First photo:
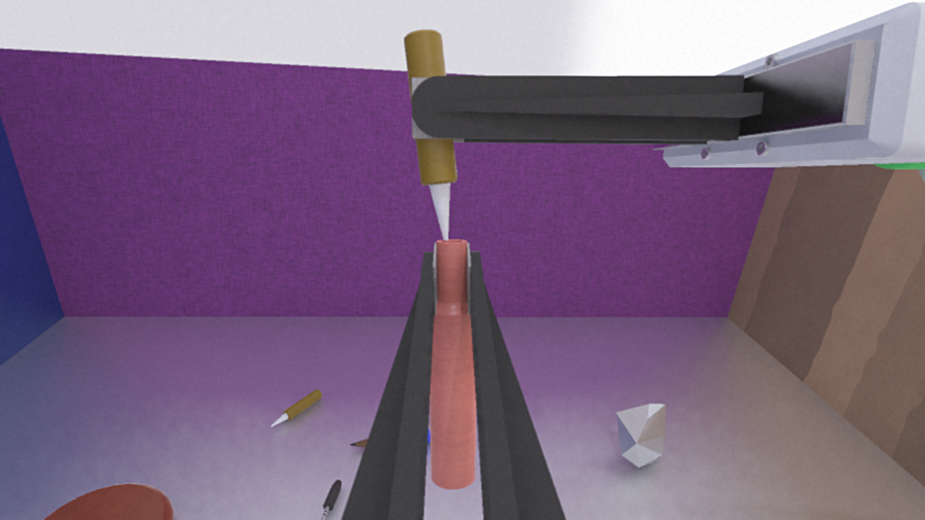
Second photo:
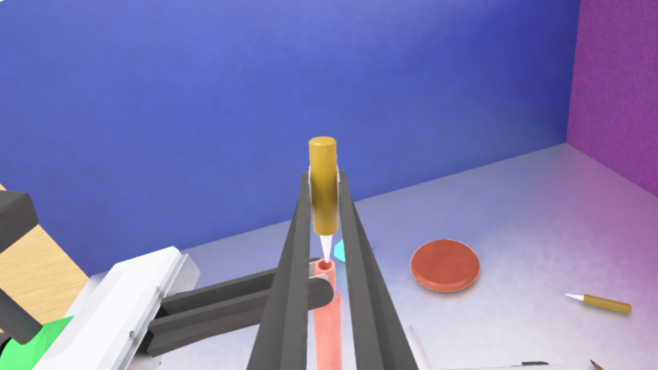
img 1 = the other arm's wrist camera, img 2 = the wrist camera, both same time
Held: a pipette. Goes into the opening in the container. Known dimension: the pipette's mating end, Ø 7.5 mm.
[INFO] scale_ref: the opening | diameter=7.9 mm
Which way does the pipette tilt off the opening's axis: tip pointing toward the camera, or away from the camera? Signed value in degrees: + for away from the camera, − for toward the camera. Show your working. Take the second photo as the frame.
If it were straight, the pipette would be seen about 48° from end-on
It's seen about 54° from end-on
Its back end leans 54 - 48 = 6° away from the camera, so its tip points toward the camera
Answer: -6
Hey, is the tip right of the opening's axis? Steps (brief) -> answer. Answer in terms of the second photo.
Tip at x=327, y=262, opening at x=324, y=265
Gap along the axis ≈ 0.2 mm
Pushed straight in, it lands at x=327, y=262
Its miss has a component of 2.5 px right
Scale that way ≈ 1.79 px/mm
Offset = 2.5 / 1.79 = 1.4 mm
Answer: yes
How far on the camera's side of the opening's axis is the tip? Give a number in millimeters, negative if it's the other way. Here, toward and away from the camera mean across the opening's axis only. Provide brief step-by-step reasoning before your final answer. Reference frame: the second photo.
The second photo: tip at x=327, y=262, opening at x=324, y=265
The first photo: tip at x=445, y=240, opening at x=451, y=241
Let g be the gap along the axis, d the offset away from the second photo's camera, and s the offset to the right in the second photo
s ≈ 1.4 mm
In the second photo it looks 1.6 mm out along the axis: 0.74 g + 0.67 d = 1.6
In the first photo it looks -2.1 mm across the axis (right is positive): -1.0 d - 0.03 s = -2.1
Solving: g = 0.3 mm, d = 2.1 mm
Answer: -2.1
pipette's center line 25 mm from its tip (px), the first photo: x=438, y=170
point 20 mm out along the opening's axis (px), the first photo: x=451, y=185
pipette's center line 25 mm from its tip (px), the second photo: x=325, y=223
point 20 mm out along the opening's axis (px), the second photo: x=323, y=236
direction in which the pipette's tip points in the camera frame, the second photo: [0.03, 0.92, 0.39]
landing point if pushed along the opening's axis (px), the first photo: x=445, y=240
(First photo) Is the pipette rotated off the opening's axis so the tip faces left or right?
right
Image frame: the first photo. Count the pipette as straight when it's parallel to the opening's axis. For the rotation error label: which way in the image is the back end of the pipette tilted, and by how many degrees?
Left, 6°
